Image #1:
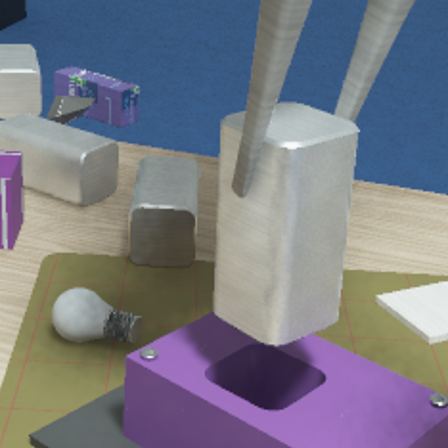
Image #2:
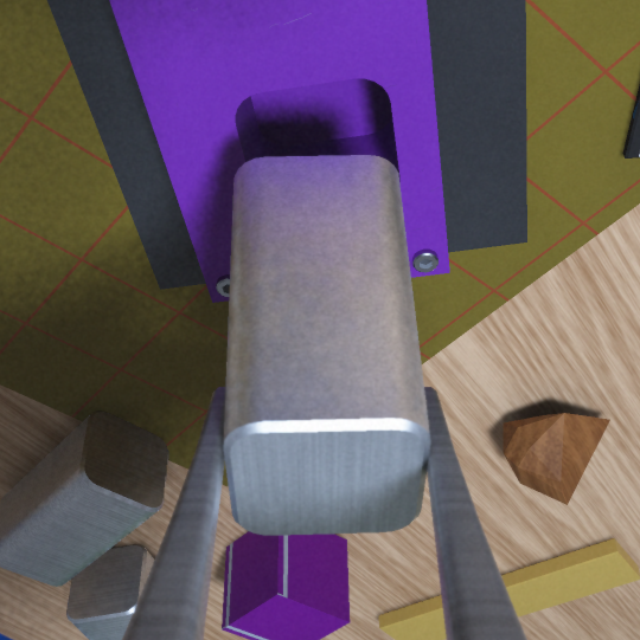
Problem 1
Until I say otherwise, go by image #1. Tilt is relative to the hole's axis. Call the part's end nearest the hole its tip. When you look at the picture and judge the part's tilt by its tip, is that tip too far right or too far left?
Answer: The tip is too far right.
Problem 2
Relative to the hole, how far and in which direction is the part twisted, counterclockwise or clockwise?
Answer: It's twisted 9° clockwise.
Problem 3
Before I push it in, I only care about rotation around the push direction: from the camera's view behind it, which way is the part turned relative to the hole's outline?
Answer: Clockwise
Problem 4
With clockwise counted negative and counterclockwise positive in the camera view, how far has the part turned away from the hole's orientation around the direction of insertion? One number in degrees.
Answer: -9°
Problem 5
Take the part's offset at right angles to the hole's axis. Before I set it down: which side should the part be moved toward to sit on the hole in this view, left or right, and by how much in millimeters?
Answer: Left, 0.9 millimeters
